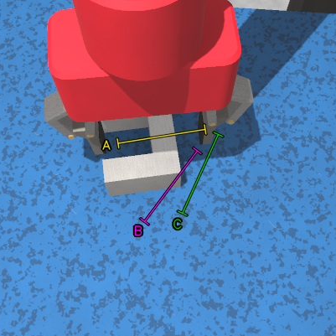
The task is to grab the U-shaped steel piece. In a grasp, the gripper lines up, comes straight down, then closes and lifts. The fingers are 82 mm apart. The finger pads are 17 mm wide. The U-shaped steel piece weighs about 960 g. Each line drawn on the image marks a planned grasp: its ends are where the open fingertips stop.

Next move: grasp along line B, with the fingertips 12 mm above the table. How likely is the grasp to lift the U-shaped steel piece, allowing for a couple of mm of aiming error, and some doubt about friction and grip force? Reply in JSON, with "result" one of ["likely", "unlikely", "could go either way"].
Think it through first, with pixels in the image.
Open fingertips: (144, 221) and (197, 150)
Way in: clear.
The fingers overlap it by 21 mm from their tips.
They meet a corner or a slope.
That's too steep for friction to hold.
Answer: {"result": "unlikely"}
